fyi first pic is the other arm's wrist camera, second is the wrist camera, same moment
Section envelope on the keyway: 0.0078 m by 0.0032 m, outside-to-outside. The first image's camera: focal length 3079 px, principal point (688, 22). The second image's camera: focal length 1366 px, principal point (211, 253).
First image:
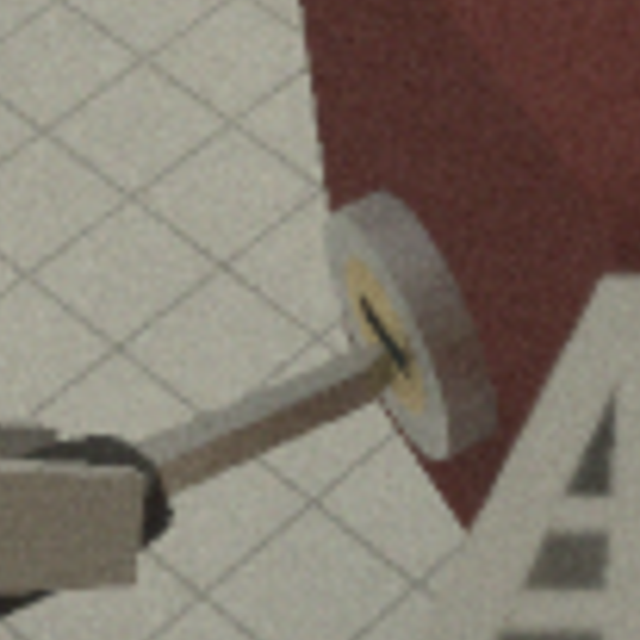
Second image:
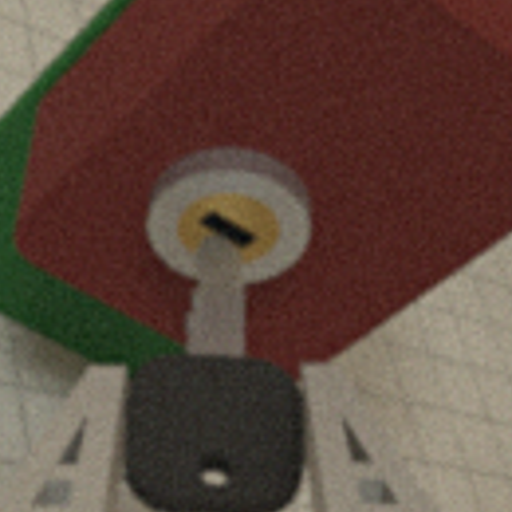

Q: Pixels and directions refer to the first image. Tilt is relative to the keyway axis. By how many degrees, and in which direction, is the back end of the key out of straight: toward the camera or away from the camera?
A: 2°, toward the camera

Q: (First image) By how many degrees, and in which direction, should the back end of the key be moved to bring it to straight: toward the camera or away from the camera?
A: 2°, away from the camera

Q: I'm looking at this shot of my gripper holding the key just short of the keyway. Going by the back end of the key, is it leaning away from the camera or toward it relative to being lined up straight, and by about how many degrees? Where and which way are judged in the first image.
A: Toward the camera, 2°

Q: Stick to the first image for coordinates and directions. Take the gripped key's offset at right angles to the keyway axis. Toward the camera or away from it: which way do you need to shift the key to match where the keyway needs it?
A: Toward

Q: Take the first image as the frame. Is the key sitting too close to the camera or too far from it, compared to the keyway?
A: Too far

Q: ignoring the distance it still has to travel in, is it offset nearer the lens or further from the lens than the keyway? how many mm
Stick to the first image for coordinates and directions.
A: further from the lens, 2 mm

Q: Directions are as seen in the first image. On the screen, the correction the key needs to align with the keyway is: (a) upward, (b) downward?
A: (a) upward

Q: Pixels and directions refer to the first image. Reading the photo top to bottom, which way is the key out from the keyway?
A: Toward the bottom

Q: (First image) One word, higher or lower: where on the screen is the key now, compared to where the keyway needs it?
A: lower
